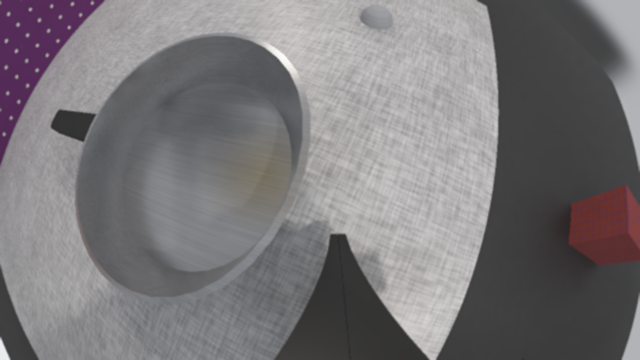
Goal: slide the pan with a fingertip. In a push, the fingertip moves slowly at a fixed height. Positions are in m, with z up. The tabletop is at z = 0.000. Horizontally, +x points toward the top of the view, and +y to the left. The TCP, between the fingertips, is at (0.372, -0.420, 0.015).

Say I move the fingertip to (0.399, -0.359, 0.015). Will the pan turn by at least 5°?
No.

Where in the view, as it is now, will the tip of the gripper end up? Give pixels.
(227, 185)

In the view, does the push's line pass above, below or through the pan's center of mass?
Through it
